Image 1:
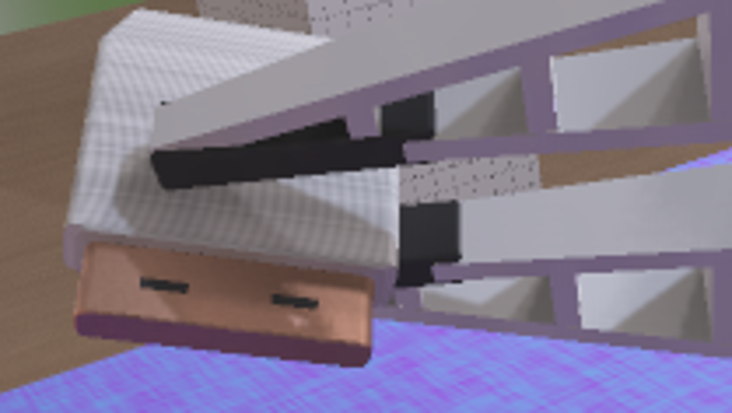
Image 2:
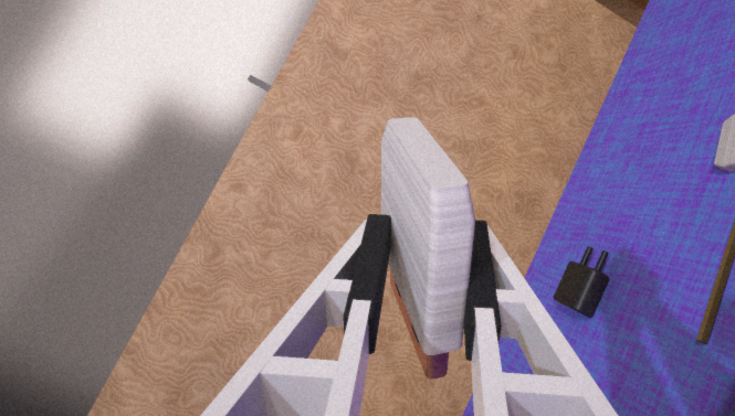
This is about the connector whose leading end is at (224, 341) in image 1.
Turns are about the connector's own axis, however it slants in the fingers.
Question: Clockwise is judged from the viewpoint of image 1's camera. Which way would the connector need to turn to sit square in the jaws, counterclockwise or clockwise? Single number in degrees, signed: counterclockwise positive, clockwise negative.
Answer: 20

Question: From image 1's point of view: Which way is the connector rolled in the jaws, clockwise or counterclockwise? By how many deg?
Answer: Clockwise, 20°

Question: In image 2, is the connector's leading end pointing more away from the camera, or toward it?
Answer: Away
